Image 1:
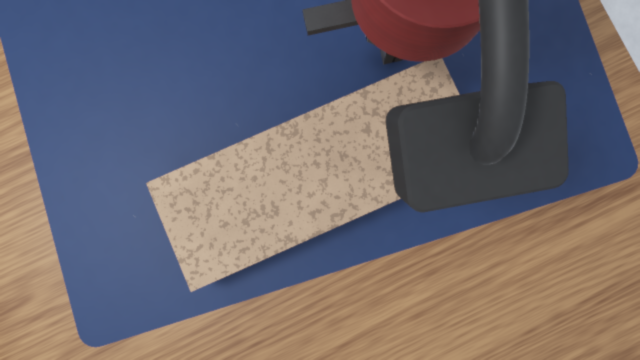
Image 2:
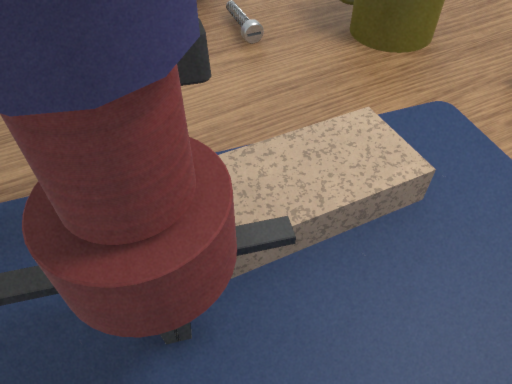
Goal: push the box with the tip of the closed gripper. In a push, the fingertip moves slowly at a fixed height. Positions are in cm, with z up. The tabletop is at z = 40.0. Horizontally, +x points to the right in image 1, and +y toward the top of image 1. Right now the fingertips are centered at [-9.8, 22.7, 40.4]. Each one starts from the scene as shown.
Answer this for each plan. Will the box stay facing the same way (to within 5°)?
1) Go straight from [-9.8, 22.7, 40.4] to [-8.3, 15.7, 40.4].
No.
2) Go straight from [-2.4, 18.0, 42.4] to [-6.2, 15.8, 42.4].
Yes.
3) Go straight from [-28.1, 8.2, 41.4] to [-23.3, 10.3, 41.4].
Yes.
